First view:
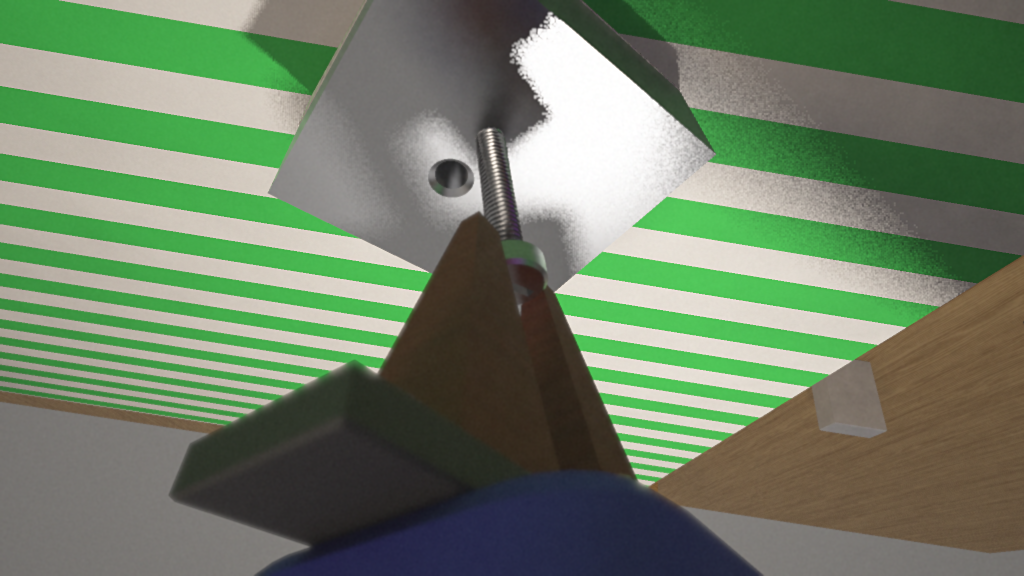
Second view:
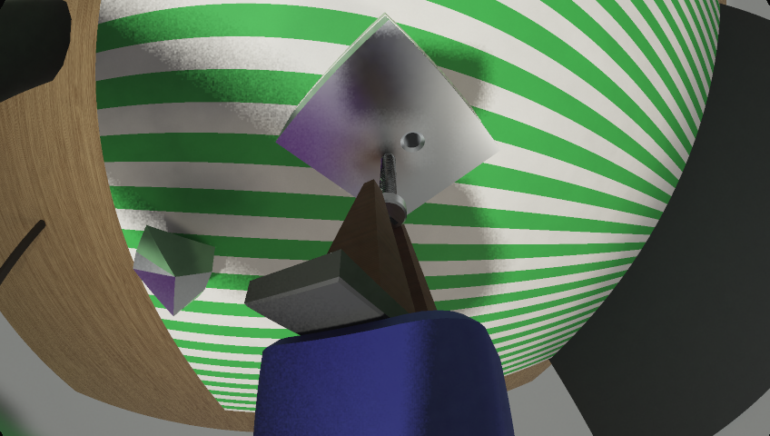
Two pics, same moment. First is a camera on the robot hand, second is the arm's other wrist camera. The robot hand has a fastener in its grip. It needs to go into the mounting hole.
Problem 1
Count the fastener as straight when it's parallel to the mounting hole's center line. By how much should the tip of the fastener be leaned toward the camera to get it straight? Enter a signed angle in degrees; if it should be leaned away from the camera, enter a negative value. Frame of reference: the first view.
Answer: -5°
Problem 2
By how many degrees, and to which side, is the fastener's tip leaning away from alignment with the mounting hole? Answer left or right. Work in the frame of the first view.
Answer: 4 degrees, left
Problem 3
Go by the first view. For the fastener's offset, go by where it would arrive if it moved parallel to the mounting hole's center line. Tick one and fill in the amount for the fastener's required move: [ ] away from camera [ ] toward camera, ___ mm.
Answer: Away from camera, 12.8 mm
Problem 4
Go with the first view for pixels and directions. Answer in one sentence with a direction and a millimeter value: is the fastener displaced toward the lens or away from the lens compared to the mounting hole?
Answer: It is displaced 12.8 mm toward the lens.
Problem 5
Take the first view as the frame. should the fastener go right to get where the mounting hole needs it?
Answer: no
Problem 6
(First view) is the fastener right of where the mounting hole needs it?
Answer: yes
